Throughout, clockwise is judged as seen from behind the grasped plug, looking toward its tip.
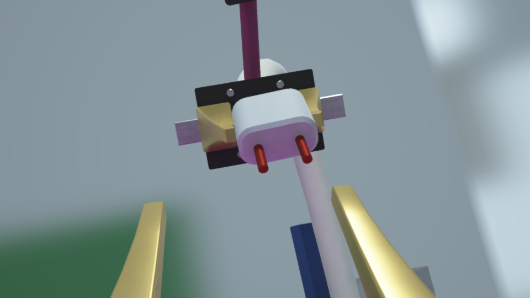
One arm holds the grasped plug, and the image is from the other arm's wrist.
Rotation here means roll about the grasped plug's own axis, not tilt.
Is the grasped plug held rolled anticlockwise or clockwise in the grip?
Clockwise
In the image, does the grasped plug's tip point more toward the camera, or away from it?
Toward
